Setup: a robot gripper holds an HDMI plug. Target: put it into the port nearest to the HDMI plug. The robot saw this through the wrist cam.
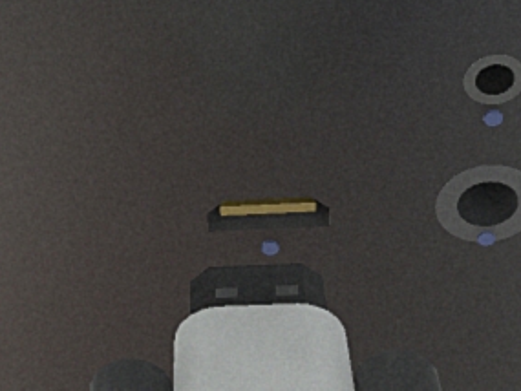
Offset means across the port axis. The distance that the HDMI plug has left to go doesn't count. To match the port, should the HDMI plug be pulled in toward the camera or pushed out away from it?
Pushed out

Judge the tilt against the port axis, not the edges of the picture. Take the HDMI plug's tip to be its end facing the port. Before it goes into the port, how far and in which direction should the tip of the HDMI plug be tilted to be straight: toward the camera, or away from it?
7° toward the camera

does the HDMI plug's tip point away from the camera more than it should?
yes

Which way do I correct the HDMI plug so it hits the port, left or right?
right

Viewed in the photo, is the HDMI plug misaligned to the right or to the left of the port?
Left

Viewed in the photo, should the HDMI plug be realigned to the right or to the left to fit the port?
Right
